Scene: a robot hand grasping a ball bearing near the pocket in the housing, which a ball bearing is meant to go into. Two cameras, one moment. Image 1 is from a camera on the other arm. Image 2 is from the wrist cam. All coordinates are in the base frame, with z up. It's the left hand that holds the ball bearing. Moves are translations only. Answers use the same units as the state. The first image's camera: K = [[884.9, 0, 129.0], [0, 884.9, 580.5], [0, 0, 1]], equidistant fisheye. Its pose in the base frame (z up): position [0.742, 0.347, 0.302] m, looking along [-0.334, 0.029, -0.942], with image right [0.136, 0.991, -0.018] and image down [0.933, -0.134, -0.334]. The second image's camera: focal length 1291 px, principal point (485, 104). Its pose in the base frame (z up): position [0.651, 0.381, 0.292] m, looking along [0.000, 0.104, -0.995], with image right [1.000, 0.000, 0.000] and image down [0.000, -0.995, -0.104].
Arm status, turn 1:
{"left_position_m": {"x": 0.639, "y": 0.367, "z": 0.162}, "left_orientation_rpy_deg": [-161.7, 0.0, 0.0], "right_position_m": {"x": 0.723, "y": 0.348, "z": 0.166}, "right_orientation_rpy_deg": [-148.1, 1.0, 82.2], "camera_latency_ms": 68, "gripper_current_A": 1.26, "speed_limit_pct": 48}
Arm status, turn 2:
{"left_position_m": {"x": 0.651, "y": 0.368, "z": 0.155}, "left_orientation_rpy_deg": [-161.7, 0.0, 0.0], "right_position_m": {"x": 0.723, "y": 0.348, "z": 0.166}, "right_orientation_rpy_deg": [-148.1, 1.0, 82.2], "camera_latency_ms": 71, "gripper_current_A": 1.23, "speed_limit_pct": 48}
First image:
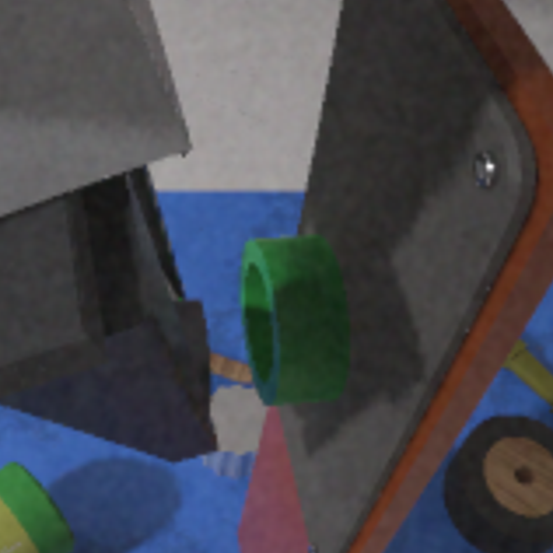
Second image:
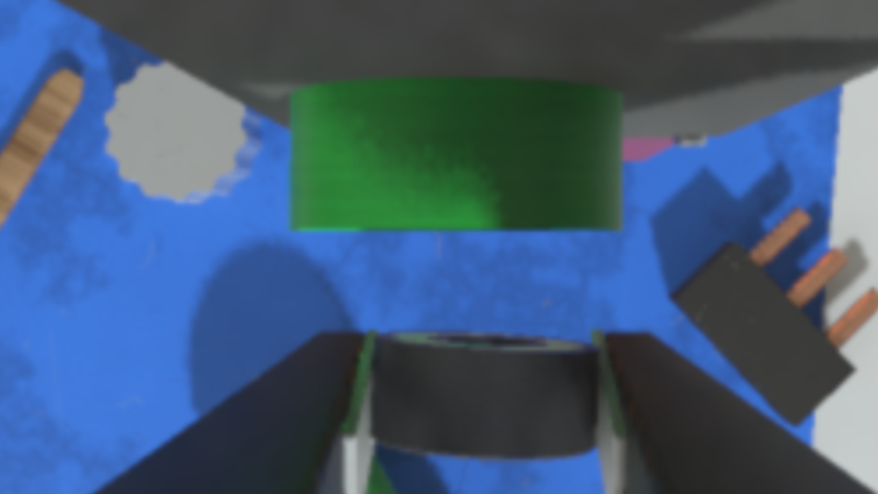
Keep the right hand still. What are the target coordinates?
{"x": 0.723, "y": 0.348, "z": 0.166}
